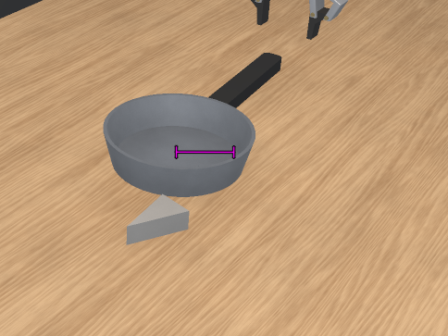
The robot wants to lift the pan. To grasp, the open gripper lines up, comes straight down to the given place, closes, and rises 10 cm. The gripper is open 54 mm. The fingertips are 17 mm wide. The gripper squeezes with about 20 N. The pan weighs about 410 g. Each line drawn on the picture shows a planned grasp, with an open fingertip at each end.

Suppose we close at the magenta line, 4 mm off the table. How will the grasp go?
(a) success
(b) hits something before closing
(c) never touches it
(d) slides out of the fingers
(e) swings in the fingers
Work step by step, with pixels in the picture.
Open fingertips: [176, 152] and [233, 152]
Way in: a finger hits the pan at [246, 120].
Answer: b
